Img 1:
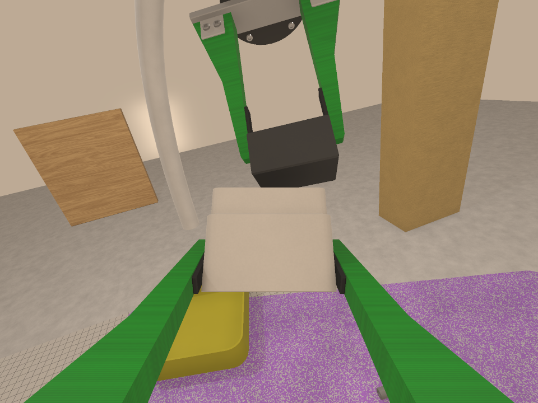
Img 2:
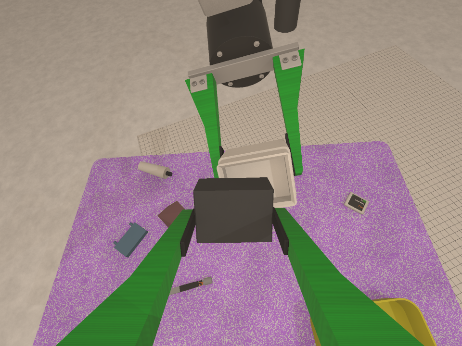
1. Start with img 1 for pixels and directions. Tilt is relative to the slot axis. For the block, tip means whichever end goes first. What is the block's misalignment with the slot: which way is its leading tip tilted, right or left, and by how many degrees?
Right, 7.9 degrees
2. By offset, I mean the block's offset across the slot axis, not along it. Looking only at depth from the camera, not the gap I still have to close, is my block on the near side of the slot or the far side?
It's on the far side.
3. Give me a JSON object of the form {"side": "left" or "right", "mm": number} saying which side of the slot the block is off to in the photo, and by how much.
{"side": "right", "mm": 15.5}
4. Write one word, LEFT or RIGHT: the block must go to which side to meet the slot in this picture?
LEFT
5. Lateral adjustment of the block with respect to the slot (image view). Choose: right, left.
Left
